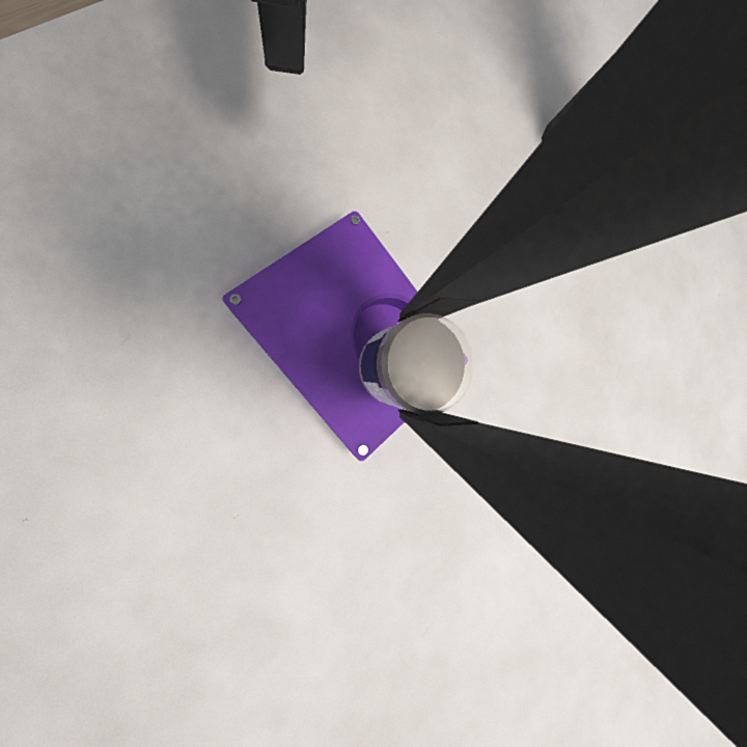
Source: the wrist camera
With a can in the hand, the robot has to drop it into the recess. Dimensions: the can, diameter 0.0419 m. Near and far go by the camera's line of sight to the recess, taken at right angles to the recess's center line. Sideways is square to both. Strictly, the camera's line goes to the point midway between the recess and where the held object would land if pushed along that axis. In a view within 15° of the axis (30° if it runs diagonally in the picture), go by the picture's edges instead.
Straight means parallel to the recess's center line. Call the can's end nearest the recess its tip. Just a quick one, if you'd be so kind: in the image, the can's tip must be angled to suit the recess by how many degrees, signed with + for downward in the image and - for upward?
+3.5°
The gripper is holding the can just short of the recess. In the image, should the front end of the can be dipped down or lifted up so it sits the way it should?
down
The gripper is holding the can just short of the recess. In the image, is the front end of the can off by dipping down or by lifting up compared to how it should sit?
up
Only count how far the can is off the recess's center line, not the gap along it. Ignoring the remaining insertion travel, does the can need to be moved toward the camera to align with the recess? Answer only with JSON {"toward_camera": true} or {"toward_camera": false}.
{"toward_camera": false}
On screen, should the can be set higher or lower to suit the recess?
higher
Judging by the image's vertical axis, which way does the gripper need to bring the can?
Up
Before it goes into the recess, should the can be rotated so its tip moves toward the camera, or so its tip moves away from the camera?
It should be rotated so its tip moves toward the camera.
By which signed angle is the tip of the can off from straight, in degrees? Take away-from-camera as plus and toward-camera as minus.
+1.7°
